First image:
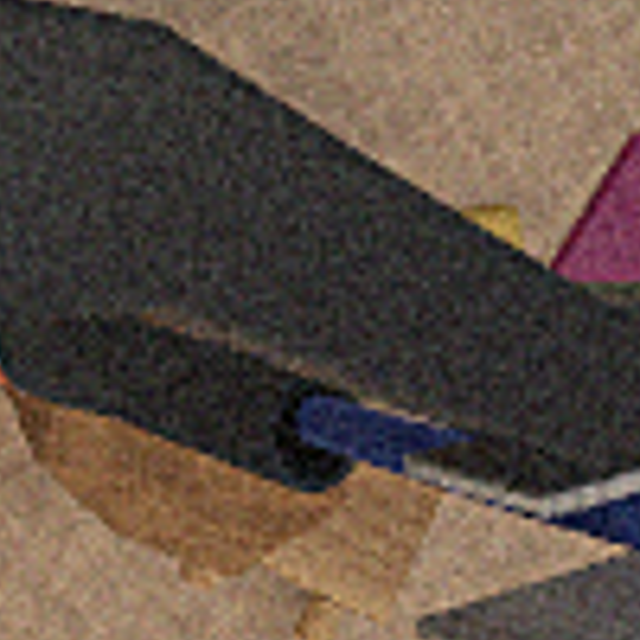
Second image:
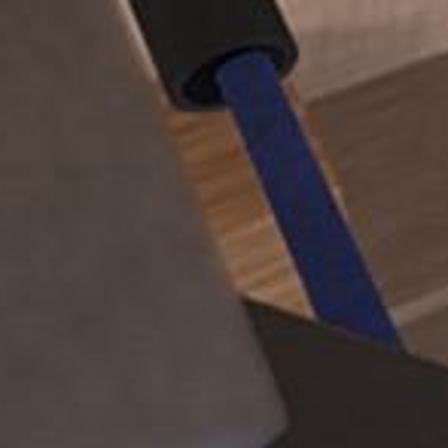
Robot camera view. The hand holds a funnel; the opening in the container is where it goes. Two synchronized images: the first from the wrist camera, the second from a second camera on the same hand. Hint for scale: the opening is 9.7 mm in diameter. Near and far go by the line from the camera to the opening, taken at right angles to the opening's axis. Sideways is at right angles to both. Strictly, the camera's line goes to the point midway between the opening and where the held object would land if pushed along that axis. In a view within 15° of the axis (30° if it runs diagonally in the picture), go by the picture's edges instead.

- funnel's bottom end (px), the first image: (316,419)
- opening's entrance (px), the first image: (316,432)
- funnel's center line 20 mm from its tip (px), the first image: (444,458)
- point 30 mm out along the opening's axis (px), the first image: (519,494)
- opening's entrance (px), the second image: (234,75)
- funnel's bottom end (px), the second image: (243,68)
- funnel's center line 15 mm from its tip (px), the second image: (305,209)
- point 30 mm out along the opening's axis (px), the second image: (364,371)
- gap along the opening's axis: 0 mm
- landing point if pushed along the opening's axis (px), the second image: (242,66)
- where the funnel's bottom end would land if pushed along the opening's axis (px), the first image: (315,419)
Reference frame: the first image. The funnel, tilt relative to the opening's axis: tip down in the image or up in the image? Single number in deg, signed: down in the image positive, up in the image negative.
0
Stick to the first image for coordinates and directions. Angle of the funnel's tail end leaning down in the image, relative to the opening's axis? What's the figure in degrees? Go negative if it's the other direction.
0
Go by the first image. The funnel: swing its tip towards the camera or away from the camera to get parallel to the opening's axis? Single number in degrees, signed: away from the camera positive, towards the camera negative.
0
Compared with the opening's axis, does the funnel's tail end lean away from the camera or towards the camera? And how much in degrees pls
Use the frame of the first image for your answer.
0°
